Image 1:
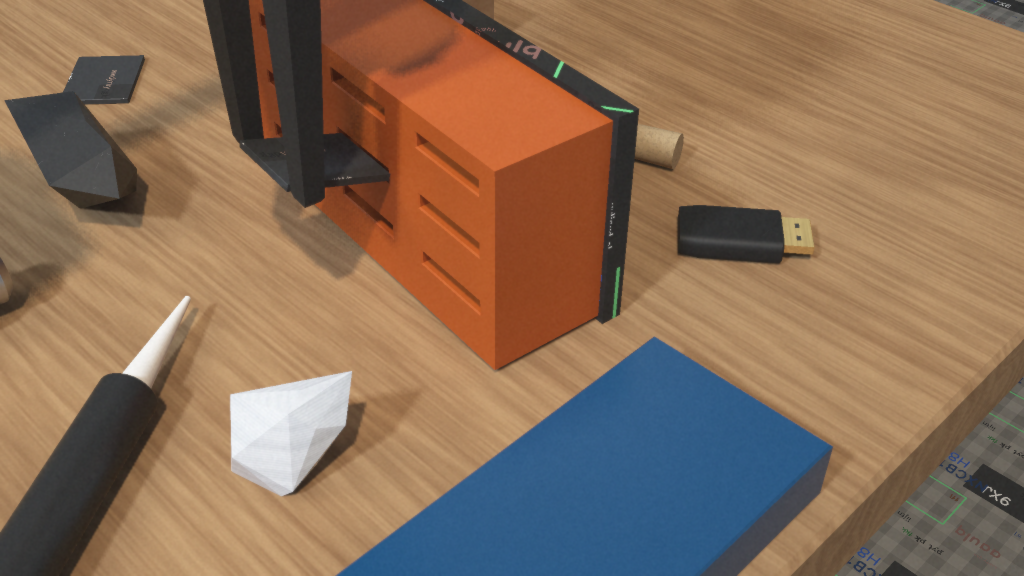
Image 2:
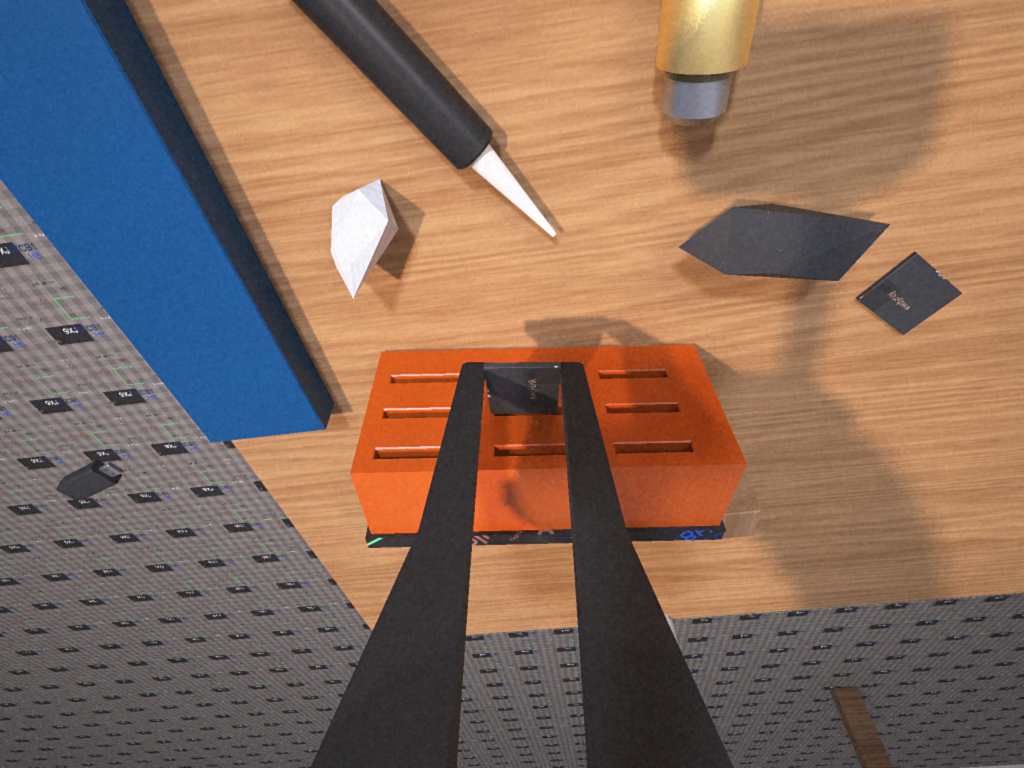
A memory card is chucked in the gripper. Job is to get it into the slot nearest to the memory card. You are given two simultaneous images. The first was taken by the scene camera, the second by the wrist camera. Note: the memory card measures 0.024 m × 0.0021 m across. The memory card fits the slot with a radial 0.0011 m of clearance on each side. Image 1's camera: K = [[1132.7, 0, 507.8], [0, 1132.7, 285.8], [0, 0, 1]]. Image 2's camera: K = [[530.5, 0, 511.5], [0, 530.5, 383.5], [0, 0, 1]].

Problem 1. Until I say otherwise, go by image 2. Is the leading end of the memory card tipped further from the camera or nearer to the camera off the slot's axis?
further
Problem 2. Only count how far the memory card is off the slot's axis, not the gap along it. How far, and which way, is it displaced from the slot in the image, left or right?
3 mm left
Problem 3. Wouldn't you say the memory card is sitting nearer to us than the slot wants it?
Yes
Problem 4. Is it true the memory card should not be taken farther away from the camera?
No
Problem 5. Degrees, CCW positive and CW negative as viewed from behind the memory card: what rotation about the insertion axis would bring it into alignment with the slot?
2.0°
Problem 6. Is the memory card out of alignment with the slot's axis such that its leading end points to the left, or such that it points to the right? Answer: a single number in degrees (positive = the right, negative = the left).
0.8
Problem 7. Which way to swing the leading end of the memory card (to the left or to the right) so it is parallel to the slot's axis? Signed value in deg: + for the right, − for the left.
-0.8
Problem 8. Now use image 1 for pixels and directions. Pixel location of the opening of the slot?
(362, 154)
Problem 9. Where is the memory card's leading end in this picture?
(365, 156)
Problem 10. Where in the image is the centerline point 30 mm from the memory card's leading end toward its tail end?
(269, 164)
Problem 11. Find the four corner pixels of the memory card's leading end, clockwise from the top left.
(342, 132), (391, 173), (389, 180), (340, 139)
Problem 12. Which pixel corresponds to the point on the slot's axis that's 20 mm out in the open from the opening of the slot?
(298, 179)
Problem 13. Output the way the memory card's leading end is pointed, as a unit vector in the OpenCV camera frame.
[0.73, -0.15, 0.66]
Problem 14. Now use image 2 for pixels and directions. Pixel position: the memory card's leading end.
(523, 411)
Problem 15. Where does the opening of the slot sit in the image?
(531, 410)
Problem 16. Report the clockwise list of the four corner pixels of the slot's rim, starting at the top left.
(495, 407), (566, 405), (567, 413), (495, 415)
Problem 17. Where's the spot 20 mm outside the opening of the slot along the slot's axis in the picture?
(531, 368)
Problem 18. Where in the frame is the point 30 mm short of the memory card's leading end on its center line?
(522, 368)
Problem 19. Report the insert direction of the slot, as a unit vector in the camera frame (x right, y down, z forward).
[0.01, 0.74, 0.68]
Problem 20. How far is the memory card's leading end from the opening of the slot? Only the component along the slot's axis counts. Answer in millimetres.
1 mm
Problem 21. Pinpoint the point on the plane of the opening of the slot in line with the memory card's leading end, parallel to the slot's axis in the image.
(523, 412)
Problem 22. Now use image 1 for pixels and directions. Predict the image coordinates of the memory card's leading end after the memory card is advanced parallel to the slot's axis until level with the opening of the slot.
(367, 155)
